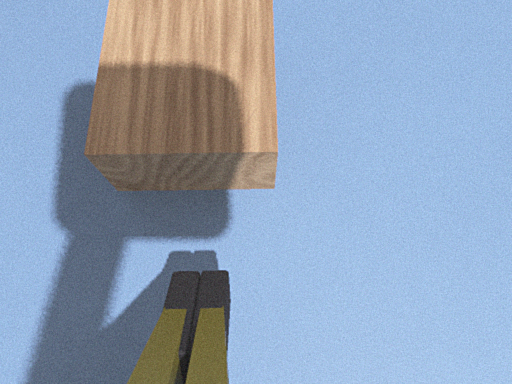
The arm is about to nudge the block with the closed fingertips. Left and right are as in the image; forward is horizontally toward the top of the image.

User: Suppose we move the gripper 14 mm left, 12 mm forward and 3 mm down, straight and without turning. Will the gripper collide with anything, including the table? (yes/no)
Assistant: no
